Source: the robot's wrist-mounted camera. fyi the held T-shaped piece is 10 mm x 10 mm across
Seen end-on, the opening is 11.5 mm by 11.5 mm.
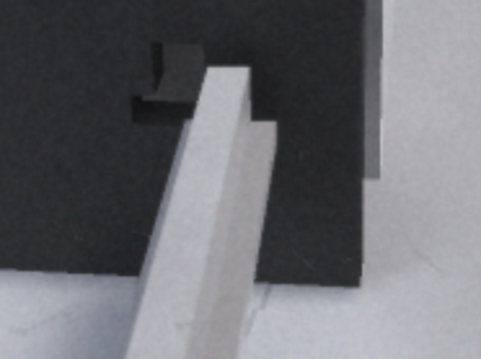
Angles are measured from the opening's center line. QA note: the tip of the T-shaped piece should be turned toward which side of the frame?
Right
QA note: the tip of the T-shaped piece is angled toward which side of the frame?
Left
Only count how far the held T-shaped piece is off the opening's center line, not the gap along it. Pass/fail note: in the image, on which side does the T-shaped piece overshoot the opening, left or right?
Right
